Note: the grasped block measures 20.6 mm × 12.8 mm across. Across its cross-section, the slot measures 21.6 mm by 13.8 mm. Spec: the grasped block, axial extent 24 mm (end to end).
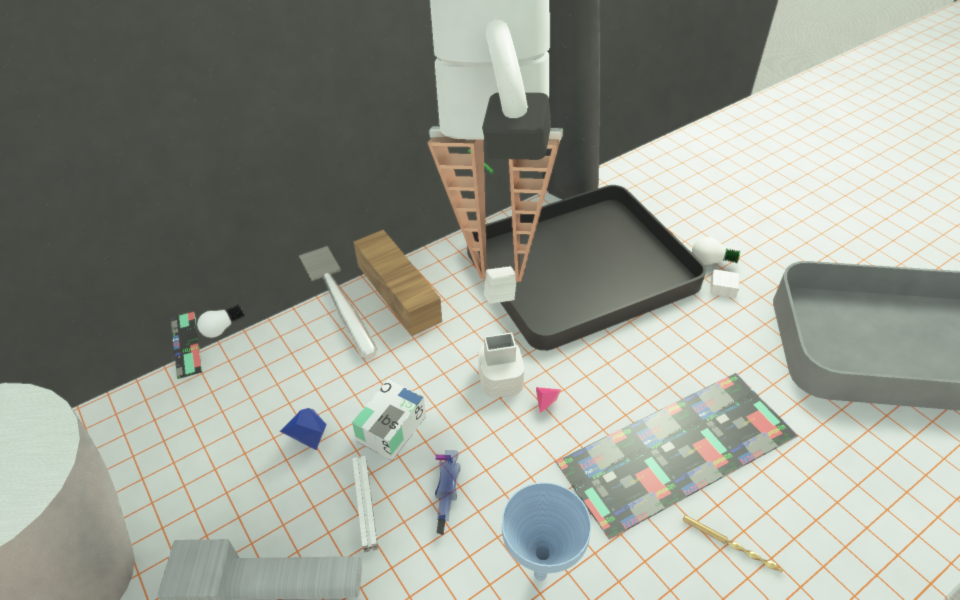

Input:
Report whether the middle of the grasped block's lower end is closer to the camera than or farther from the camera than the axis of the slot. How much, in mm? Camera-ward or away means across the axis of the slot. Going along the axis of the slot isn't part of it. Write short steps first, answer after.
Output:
Lower end at (498, 297), slot at (499, 341)
Gap along the axis ≈ 46.1 mm
Pushed straight in, it lands at (498, 336)
Its miss has a component of 5.1 px farther from the camera
Scale that way ≈ 0.92 px/mm
Offset = 5.1 / 0.92 = 5.5 mm
Answer: farther, 5.5 mm

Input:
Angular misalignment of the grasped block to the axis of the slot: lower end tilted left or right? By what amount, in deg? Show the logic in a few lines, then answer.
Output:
Lower end at (498, 297)
20 mm back along its center line: (501, 276)
If it were straight, that would be at (499, 279)
The difference has a component of 1.9 px right
At about 1.31 px/mm, that's 1.9 / 1.31 = 1.5 mm
Its tail end leans asin(1.5 / 20) = 4° that way, so its lower end points left
Answer: left, 4°

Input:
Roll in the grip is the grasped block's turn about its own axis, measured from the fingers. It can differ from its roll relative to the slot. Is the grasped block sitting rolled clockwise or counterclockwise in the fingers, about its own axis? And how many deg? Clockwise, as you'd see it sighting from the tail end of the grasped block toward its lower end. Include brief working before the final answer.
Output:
Across its lower end, its midline runs from (487, 299) to (510, 296)
Square in the fingers, that would run from (487, 295) to (510, 300)
So it's rolled about 32° counterclockwise
Answer: counterclockwise, 32°

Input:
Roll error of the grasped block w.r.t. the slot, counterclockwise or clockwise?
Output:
counterclockwise

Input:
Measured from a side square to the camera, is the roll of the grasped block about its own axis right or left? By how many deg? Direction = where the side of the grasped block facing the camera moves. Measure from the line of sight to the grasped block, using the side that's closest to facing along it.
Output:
right, 24°

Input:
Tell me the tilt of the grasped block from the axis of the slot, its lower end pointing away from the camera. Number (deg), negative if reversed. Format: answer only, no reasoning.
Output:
-11

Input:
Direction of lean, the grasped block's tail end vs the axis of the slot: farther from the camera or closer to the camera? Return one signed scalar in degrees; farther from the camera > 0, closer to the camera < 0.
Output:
11
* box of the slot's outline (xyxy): [485, 333, 514, 350]
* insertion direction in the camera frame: [0.02, 0.70, 0.72]
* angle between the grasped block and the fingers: 8°
